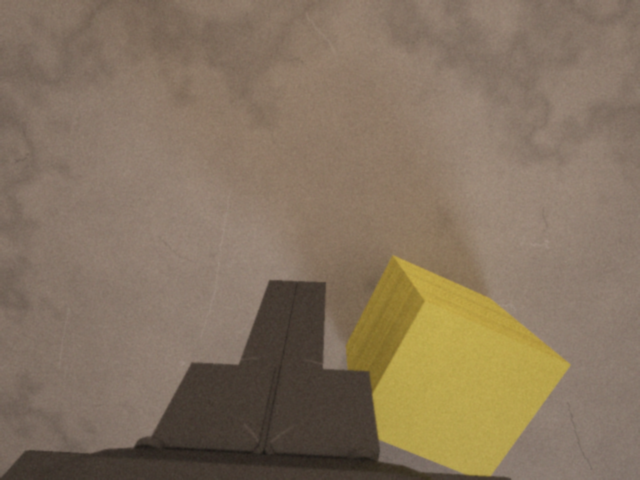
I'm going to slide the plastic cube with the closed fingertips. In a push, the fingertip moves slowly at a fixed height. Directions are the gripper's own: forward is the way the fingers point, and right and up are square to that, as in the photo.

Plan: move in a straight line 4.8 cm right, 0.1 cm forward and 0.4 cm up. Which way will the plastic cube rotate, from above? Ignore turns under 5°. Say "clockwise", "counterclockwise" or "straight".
clockwise
